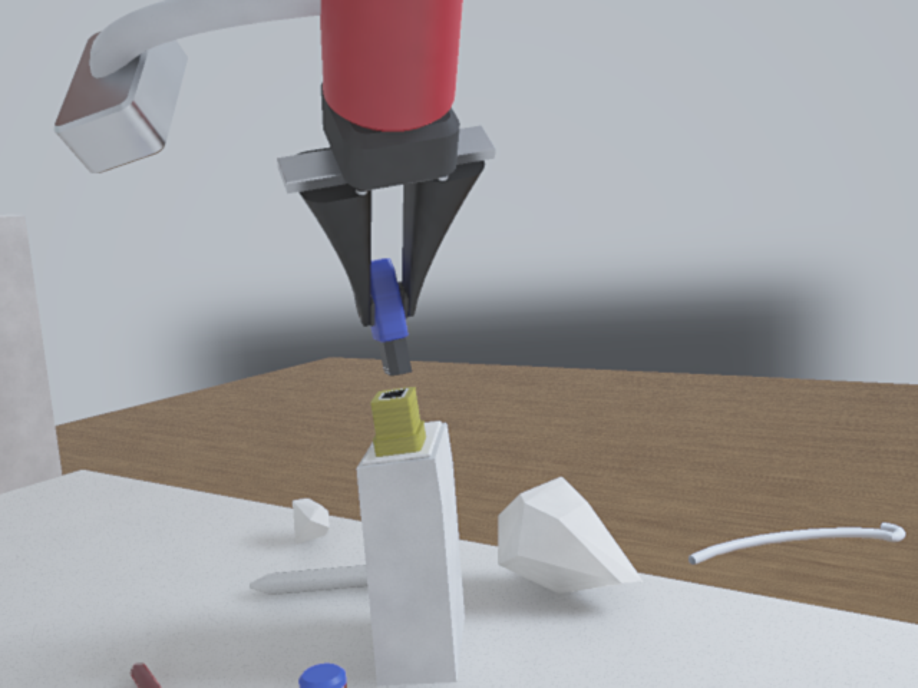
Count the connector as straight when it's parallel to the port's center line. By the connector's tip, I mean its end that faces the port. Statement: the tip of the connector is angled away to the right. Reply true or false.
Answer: true
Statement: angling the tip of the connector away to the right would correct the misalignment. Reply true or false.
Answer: false
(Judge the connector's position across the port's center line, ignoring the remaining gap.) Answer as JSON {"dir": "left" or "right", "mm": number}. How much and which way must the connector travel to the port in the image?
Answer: {"dir": "left", "mm": 4}
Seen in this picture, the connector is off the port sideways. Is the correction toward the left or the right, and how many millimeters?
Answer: Toward the left, 4 mm
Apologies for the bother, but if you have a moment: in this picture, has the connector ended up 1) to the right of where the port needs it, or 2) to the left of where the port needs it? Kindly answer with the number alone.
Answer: 1
